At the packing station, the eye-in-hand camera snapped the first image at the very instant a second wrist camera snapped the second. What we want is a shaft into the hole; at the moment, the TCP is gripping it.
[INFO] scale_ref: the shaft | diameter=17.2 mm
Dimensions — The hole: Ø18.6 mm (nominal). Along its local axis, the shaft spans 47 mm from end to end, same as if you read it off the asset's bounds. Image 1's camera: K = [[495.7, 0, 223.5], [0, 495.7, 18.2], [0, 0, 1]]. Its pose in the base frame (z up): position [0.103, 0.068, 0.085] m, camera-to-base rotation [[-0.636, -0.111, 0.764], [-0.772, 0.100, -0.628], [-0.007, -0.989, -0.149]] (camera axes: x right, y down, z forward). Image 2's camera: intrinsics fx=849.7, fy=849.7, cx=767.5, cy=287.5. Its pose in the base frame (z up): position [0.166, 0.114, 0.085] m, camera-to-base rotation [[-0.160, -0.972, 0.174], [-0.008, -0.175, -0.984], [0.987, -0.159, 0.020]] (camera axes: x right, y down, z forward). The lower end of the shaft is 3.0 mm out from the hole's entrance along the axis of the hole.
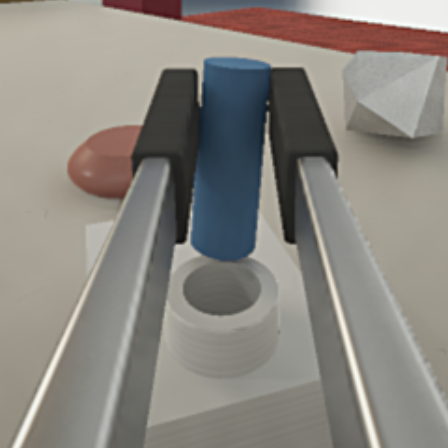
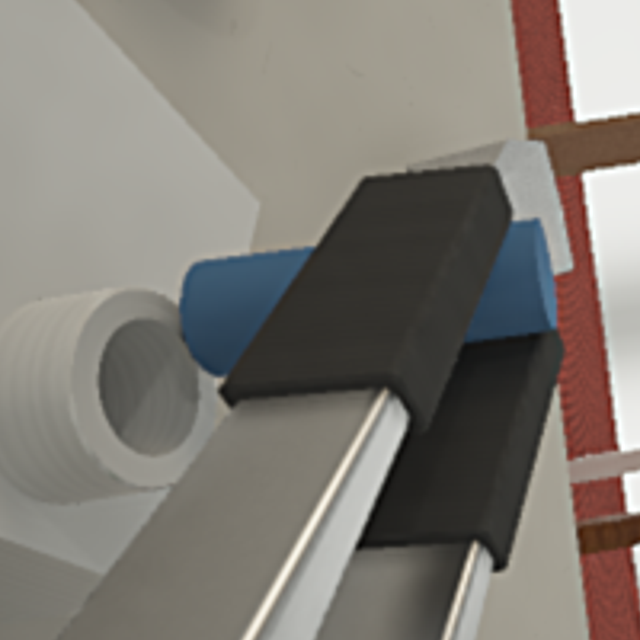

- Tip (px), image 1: (222, 241)
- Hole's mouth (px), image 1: (221, 286)
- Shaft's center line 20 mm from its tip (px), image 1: (229, 167)
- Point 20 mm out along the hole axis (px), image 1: (221, 207)
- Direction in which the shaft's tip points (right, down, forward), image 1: [-0.08, 0.99, 0.08]
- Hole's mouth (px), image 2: (152, 386)
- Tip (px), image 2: (213, 318)
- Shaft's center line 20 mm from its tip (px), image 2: (358, 299)
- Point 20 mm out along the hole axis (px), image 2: (303, 362)
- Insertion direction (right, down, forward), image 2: [-0.99, 0.16, -0.02]
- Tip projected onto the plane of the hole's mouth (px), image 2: (192, 321)
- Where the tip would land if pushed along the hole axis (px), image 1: (223, 252)

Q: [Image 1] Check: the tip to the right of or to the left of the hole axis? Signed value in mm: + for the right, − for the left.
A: 0.3

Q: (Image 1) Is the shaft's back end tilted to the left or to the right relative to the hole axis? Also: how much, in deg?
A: 5 deg right

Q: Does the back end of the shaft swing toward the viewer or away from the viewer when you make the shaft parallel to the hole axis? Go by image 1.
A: Toward

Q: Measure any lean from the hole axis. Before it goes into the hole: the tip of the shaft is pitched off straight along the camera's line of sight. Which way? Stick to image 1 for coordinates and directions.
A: Toward the lens

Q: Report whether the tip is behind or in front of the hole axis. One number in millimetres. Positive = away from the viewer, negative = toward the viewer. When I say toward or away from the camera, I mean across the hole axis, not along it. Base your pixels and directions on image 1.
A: 13.1

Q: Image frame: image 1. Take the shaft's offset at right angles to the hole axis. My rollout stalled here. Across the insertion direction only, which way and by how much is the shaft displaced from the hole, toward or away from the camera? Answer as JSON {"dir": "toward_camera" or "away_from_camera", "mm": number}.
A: {"dir": "away_from_camera", "mm": 13.1}

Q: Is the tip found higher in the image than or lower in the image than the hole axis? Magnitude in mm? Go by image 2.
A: 8.0 mm higher

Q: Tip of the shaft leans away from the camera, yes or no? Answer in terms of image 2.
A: No

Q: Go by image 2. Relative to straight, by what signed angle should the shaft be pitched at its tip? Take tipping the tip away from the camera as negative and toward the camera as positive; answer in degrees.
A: -6°
